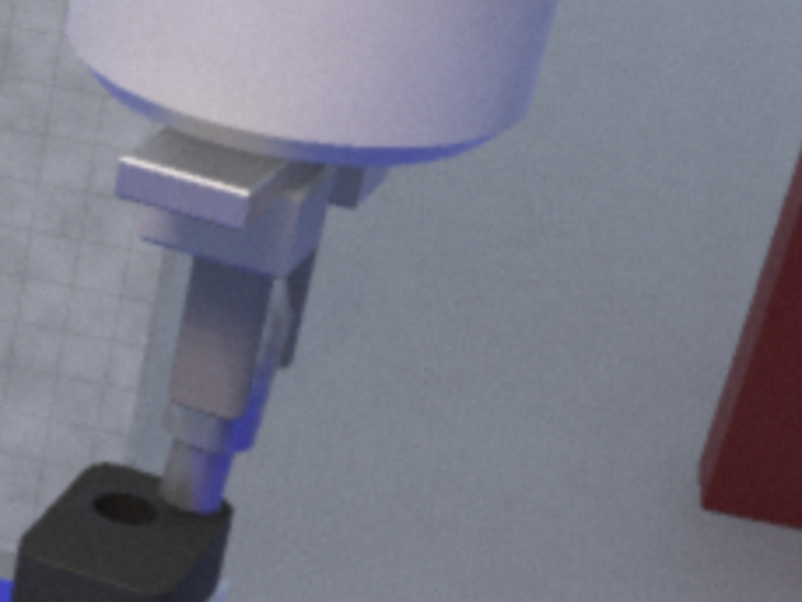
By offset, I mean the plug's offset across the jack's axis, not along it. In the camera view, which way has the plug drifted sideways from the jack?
To the right
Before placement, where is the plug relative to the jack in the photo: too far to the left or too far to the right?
It's too far to the right.
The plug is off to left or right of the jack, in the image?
Right
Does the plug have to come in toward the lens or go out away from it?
in
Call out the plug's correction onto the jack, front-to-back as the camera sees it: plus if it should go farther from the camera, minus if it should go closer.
-2.4 mm
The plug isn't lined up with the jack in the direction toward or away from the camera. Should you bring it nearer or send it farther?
Nearer
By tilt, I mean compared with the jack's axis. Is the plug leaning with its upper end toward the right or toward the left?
Its upper end is leaning toward the right.
